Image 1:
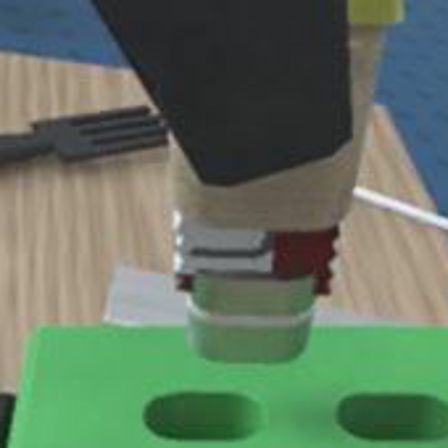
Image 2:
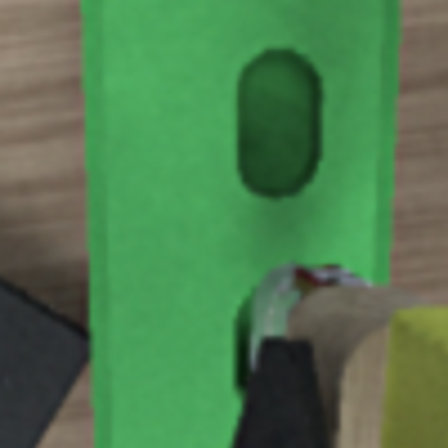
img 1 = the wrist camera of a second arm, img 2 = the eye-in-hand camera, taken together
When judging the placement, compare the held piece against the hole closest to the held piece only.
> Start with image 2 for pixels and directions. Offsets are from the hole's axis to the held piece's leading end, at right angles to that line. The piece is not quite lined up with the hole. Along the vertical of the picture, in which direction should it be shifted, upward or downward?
Downward

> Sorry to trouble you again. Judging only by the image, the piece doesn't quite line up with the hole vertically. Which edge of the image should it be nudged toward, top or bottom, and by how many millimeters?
Bottom, 5 mm

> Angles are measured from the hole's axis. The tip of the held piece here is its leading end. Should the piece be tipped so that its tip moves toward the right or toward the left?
Its tip should move toward the right.
